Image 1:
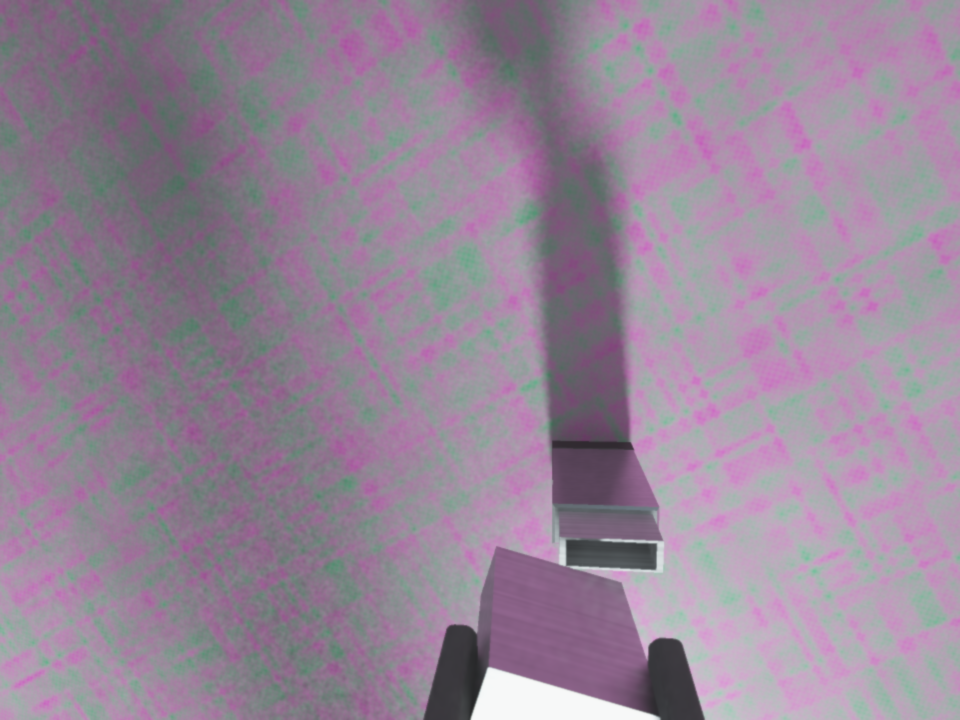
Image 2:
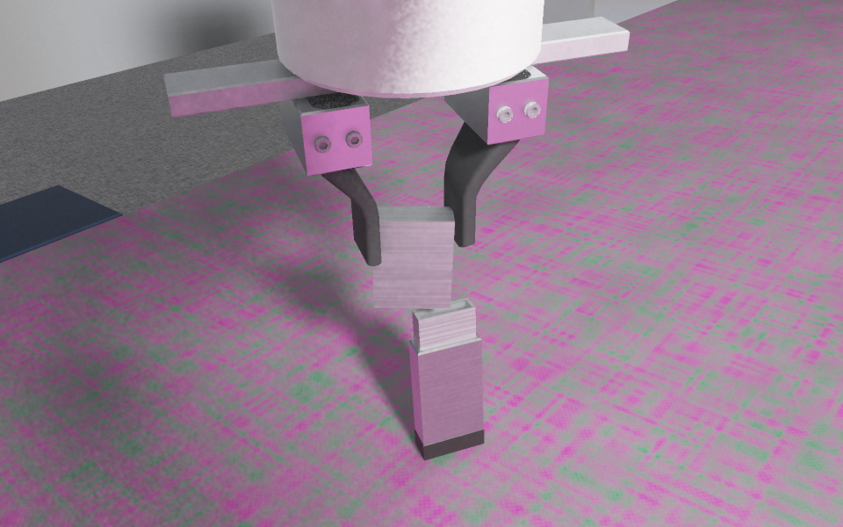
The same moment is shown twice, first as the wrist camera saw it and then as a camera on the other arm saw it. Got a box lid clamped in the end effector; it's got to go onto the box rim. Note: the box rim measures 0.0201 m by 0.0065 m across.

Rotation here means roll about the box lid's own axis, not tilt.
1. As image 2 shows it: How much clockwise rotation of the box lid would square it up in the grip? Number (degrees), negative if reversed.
-17
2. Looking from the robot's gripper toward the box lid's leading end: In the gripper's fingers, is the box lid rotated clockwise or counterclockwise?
Clockwise
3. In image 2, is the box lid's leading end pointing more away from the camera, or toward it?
Away
